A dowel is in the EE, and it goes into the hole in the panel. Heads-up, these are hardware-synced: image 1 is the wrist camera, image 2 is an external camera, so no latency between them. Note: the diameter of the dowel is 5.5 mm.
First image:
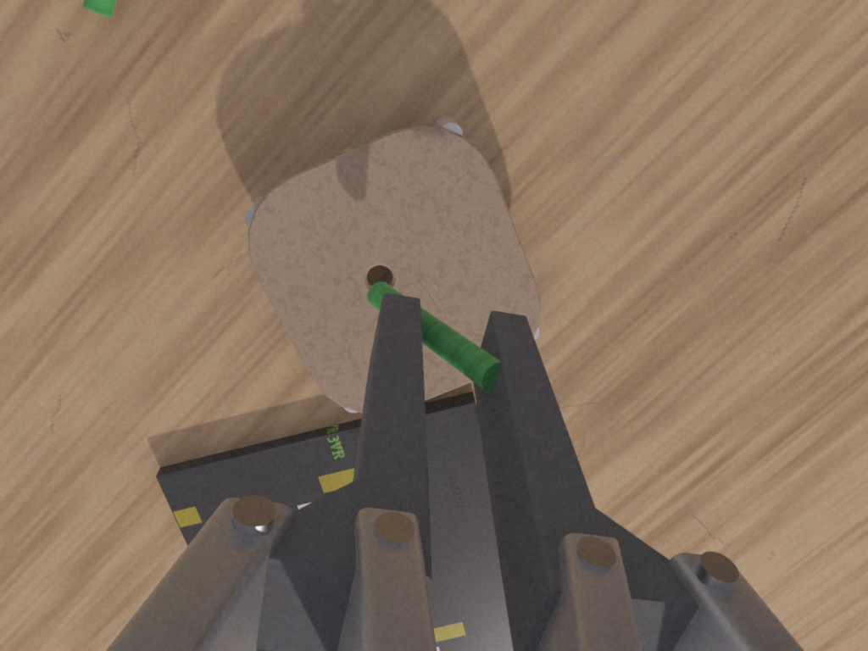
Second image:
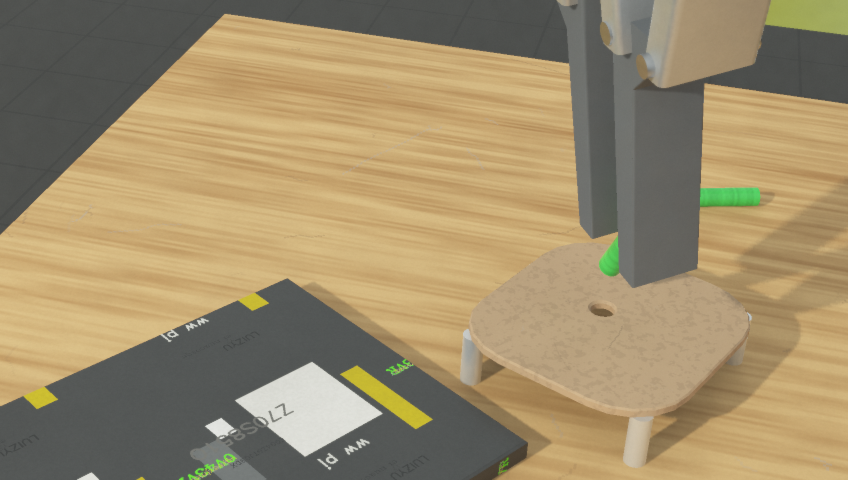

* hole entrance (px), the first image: [379, 278]
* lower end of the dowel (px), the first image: [378, 294]
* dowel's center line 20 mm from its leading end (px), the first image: [435, 334]
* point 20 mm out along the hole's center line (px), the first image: [380, 311]
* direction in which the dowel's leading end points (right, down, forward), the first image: [-0.57, -0.40, 0.72]
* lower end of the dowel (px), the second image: [609, 265]
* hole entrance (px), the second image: [602, 308]
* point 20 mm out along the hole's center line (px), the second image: [612, 236]
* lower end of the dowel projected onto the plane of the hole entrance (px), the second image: [604, 307]
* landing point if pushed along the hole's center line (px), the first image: [378, 276]
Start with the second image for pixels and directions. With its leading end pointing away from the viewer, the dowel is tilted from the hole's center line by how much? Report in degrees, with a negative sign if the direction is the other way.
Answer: 28
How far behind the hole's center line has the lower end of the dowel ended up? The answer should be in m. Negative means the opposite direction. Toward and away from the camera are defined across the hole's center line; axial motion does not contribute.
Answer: 0.001
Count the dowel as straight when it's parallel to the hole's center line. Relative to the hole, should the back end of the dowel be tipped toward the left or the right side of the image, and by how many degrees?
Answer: Toward the left side, 15 degrees
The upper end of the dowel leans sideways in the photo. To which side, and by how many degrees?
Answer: Right, 15°
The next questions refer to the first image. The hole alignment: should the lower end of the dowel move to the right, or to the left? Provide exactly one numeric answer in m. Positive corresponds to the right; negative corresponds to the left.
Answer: 0.000
